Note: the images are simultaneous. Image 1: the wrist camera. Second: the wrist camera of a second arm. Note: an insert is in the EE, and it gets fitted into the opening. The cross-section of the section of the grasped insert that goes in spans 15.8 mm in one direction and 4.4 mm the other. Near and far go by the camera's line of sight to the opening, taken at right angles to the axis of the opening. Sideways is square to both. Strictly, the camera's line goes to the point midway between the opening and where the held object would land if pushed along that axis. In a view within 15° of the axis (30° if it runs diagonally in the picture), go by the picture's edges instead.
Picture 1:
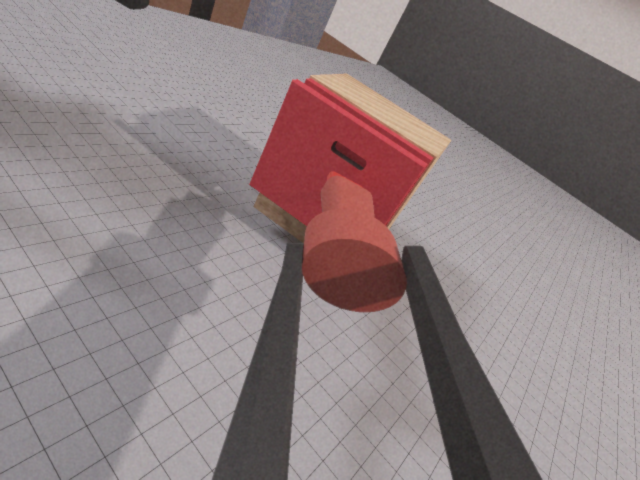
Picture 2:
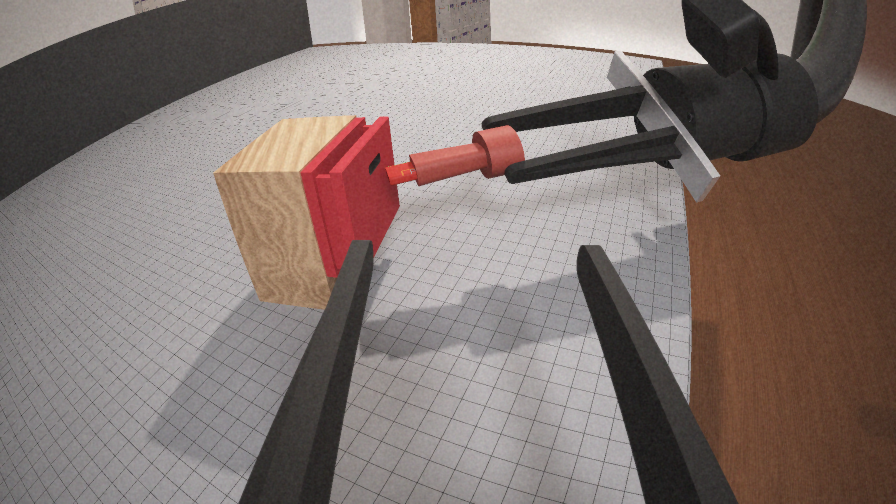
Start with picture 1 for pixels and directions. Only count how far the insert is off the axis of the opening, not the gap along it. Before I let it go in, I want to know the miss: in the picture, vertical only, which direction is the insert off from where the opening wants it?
Down

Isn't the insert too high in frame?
No

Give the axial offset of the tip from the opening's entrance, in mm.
4 mm

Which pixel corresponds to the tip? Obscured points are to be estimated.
(345, 183)

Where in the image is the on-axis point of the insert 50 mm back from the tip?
(352, 251)

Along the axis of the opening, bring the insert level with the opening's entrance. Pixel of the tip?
(348, 180)

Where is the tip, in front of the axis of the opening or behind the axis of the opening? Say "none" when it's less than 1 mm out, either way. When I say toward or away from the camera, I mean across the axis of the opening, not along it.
Behind

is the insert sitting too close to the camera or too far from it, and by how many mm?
too far from the camera, 6 mm

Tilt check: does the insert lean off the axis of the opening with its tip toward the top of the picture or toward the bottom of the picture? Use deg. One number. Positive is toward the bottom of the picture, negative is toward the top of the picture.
-20

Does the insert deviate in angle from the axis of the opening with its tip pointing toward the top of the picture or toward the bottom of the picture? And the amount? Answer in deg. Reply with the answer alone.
Up, 20°

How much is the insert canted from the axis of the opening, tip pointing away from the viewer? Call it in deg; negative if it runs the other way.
+16

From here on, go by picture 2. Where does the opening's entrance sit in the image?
(374, 163)

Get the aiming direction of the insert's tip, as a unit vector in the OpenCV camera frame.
[-0.96, 0.24, -0.13]

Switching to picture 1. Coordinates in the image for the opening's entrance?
(348, 155)

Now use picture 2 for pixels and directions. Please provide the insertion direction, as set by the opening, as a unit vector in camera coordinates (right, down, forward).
[-0.98, -0.05, 0.19]

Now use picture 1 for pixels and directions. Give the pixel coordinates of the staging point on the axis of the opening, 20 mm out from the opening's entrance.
(328, 166)

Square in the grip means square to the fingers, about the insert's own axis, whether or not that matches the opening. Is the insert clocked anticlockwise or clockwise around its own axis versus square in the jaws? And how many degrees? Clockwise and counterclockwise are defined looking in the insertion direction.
Clockwise, 28°

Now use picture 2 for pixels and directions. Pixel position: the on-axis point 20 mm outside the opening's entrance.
(417, 164)

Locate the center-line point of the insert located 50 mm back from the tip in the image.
(488, 153)

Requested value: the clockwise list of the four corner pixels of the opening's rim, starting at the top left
(379, 151), (380, 161), (369, 176), (368, 166)

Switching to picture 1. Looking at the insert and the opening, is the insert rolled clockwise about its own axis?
Yes

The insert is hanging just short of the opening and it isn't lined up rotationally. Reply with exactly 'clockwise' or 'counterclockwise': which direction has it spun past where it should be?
clockwise

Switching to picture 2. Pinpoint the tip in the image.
(387, 176)

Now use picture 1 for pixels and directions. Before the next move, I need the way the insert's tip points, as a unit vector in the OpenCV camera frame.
[0.01, -0.53, 0.85]

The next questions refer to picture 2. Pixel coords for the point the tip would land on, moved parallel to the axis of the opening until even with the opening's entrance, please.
(380, 176)

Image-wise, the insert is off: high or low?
Low

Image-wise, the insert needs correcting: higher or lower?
Higher
